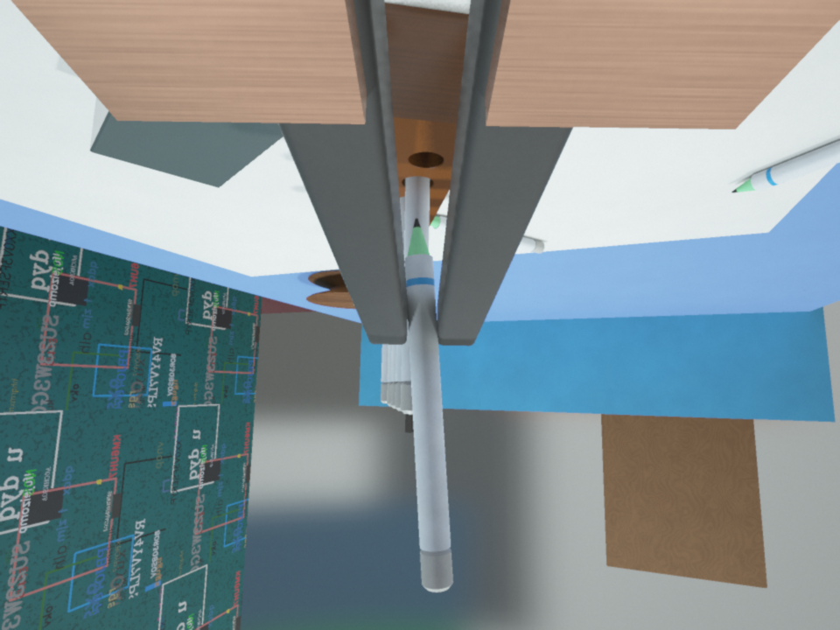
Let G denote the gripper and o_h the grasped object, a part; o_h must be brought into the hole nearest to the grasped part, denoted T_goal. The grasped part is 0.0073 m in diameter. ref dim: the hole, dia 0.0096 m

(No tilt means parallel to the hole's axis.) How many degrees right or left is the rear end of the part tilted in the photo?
4.2° right.

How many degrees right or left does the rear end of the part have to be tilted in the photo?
4.2° left.

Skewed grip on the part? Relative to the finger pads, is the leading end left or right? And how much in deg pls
4.2° left

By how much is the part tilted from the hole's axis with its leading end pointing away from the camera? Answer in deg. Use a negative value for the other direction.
0.5

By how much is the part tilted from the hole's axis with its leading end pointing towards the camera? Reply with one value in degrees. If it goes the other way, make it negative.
-0.5

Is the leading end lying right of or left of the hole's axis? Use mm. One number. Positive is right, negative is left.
-2.2

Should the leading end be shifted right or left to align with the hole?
Right

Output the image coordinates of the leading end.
(416, 218)

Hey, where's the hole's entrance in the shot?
(425, 160)

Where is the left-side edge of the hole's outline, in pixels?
(408, 160)

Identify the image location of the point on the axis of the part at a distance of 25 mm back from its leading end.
(421, 312)

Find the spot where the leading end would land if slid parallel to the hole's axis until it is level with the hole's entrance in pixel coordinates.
(417, 157)

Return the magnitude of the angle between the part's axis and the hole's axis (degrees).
4.2
